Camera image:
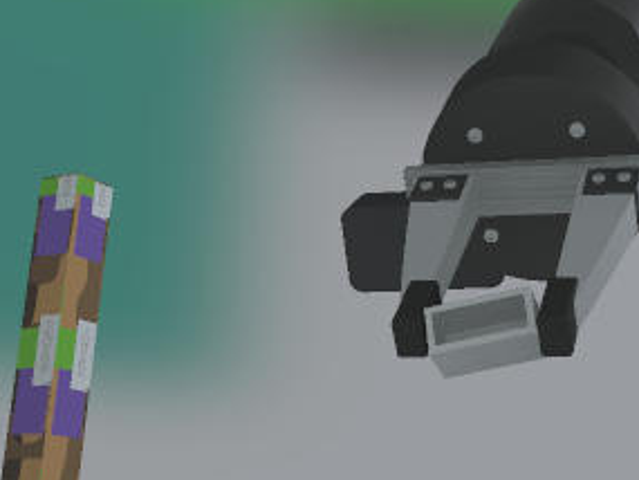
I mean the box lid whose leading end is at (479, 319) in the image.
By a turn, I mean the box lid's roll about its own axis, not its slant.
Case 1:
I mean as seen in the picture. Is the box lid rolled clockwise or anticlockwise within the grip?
anticlockwise
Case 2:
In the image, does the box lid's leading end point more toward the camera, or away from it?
toward
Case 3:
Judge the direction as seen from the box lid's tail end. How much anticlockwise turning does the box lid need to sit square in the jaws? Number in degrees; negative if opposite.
11.8
